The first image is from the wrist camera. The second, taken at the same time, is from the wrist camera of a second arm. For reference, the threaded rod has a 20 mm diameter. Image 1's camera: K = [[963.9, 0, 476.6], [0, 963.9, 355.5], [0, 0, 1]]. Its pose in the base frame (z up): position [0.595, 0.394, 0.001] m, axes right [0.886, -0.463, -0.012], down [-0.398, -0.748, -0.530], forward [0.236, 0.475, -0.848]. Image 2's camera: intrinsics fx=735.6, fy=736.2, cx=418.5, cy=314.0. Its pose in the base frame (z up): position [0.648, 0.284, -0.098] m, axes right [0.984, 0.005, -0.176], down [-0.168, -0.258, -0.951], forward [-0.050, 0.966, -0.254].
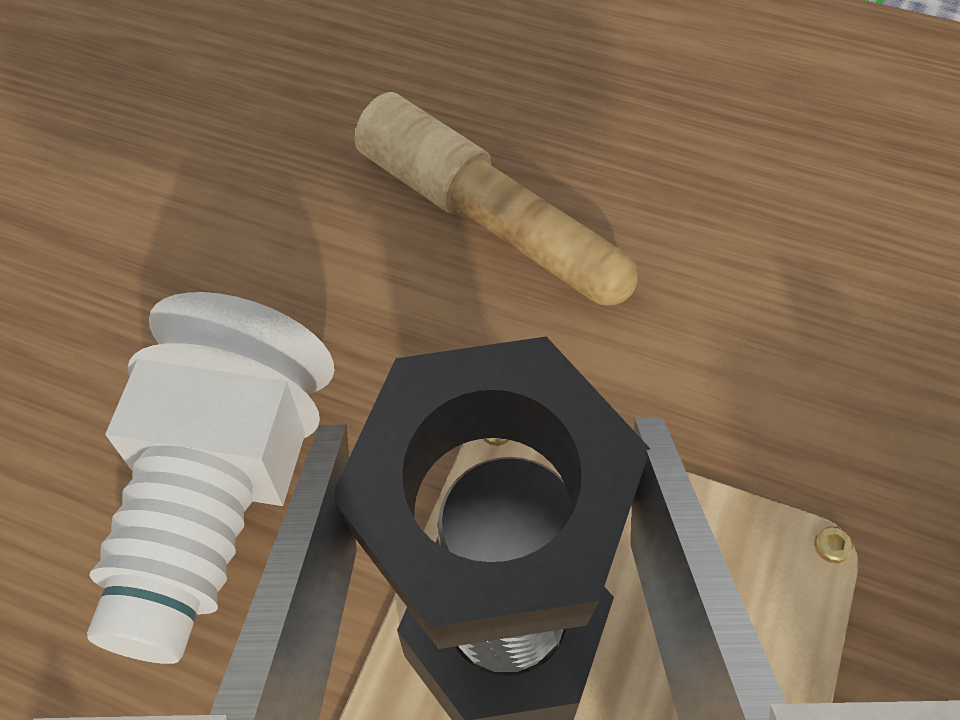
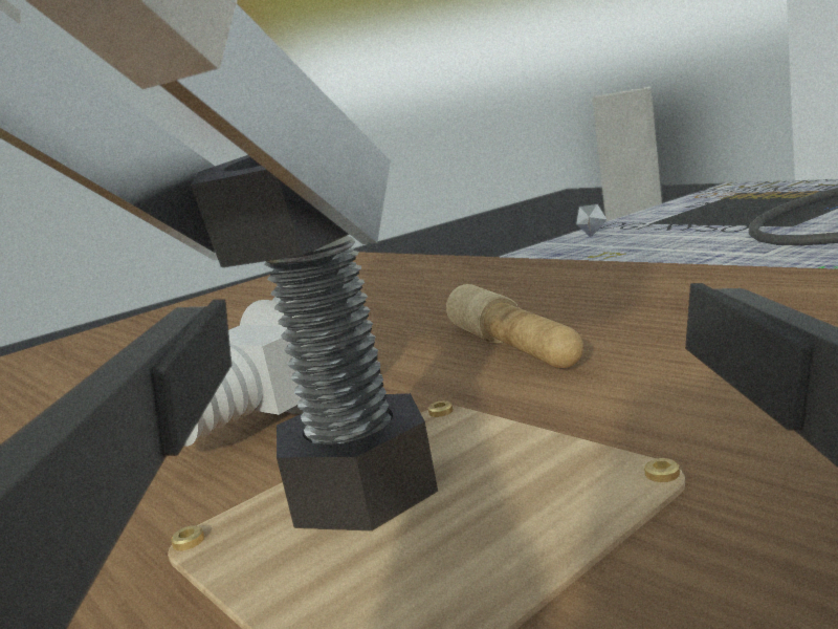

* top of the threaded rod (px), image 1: (510, 520)
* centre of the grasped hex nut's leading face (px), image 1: (492, 512)
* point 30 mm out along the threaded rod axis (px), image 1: (515, 411)
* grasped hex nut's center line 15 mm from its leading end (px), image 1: (491, 477)
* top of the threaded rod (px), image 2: (308, 245)
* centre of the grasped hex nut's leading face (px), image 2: (297, 235)
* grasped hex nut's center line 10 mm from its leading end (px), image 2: (283, 189)
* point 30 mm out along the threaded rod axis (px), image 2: (276, 98)
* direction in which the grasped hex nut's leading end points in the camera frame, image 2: [0.24, 0.90, 0.36]
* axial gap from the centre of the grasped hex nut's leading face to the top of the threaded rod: 2.4 mm
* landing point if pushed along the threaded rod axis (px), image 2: (300, 246)
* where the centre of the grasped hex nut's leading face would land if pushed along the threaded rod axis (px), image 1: (492, 519)
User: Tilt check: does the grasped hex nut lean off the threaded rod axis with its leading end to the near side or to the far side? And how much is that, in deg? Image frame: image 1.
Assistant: far side, 8°
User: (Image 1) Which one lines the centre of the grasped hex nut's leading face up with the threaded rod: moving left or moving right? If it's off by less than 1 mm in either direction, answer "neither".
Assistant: right
